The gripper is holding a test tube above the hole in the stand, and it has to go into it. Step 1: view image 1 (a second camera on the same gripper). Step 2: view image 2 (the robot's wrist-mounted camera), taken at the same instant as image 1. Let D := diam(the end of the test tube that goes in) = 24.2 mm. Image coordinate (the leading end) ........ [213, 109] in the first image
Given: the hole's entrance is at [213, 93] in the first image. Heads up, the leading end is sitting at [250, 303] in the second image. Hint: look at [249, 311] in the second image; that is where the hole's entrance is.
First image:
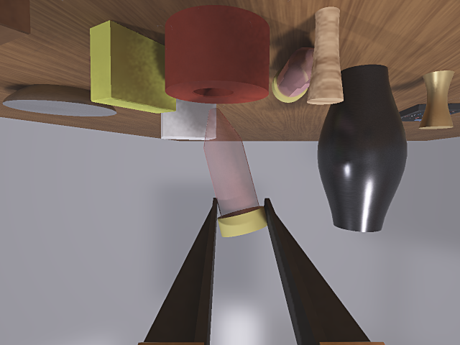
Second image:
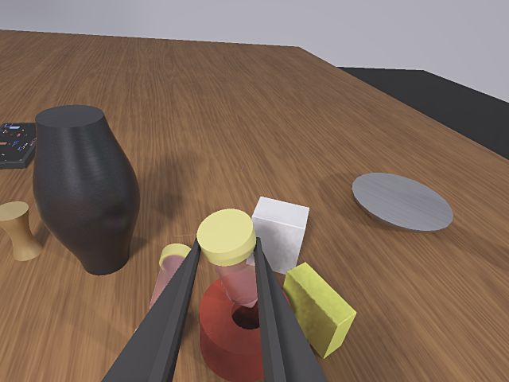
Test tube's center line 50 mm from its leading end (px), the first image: [234, 188]
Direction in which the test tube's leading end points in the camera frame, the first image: [-0.25, -0.97, 0.06]
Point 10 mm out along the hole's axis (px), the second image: [250, 303]
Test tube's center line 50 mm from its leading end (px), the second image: [235, 259]
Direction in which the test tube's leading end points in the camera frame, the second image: [0.16, 0.74, 0.66]
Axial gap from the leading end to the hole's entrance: 10 mm
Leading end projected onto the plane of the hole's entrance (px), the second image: [249, 312]
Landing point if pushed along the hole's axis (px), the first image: [213, 93]

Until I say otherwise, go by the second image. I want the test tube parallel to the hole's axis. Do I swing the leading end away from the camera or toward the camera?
Toward

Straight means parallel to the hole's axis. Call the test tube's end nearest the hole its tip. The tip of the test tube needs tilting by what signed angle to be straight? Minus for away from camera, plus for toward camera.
+9°

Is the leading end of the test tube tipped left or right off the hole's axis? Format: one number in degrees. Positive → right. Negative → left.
14
